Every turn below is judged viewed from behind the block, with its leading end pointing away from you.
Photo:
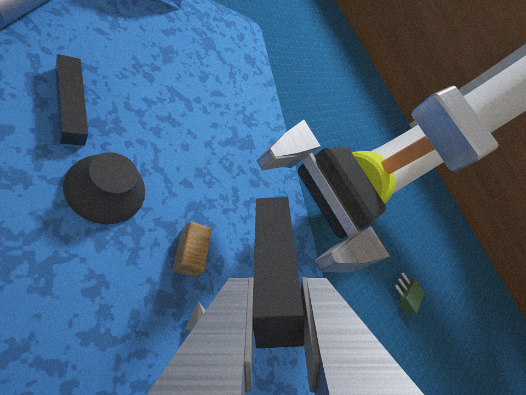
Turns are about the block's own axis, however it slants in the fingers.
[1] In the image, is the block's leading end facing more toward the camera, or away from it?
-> away
